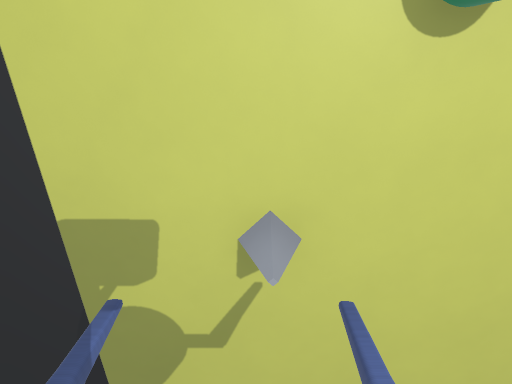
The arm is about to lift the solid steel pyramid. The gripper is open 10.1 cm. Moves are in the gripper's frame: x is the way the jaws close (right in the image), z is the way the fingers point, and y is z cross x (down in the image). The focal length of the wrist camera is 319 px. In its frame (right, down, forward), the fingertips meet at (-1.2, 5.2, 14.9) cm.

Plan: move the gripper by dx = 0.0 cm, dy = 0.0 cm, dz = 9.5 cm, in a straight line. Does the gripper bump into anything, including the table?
Yes

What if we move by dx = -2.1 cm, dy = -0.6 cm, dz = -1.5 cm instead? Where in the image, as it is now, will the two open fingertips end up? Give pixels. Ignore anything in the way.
(55, 317) and (298, 319)

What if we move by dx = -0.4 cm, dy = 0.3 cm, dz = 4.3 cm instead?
(143, 254) and (313, 256)
